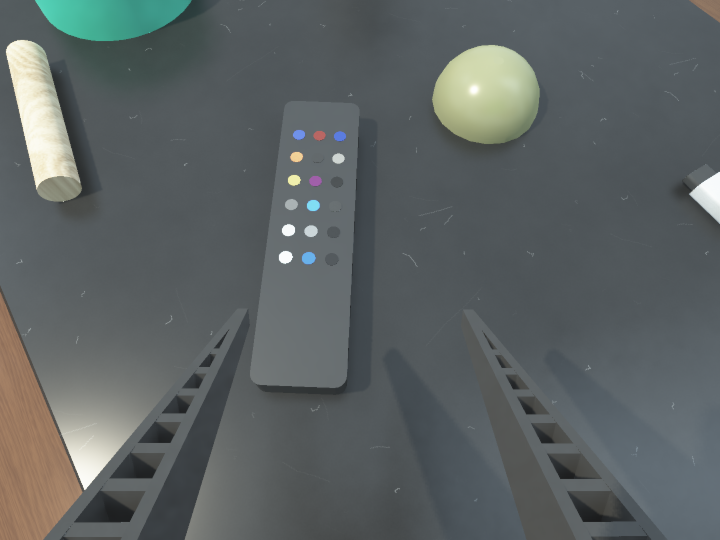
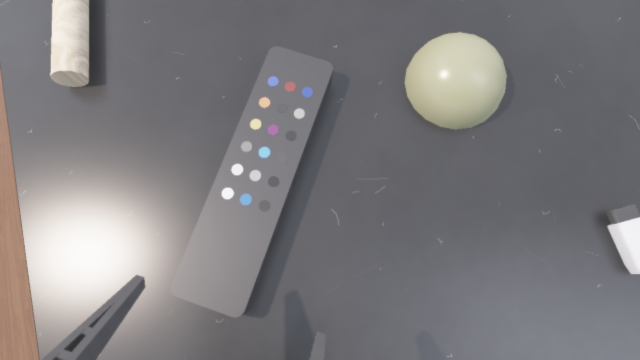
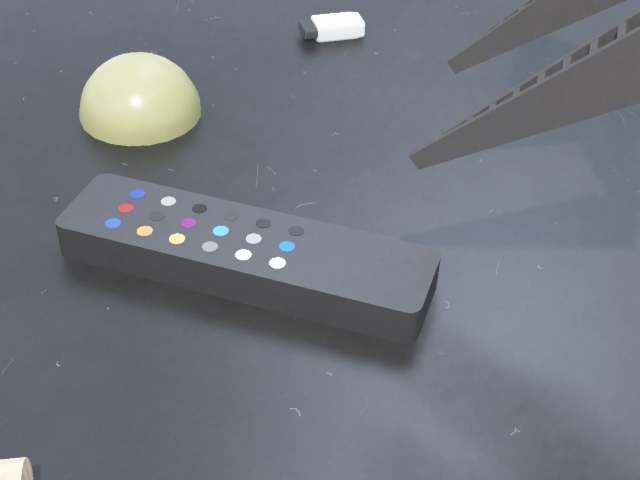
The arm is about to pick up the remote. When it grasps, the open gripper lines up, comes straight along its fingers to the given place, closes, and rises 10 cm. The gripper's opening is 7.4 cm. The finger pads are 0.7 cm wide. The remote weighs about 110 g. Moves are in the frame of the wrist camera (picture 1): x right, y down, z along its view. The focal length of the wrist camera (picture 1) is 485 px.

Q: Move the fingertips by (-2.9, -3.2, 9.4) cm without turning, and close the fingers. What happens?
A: It's held firmly, and lifts cleanly.

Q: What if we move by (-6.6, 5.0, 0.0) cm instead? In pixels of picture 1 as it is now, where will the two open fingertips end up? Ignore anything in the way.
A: (59, 461) and (273, 461)

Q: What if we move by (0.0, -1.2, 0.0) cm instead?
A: (249, 281) and (461, 282)

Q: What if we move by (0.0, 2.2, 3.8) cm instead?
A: (269, 360) and (443, 361)

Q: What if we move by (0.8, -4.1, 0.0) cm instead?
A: (270, 197) and (483, 199)

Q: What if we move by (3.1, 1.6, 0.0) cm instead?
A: (338, 364) and (550, 365)

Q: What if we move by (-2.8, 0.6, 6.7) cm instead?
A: (222, 315) and (375, 316)
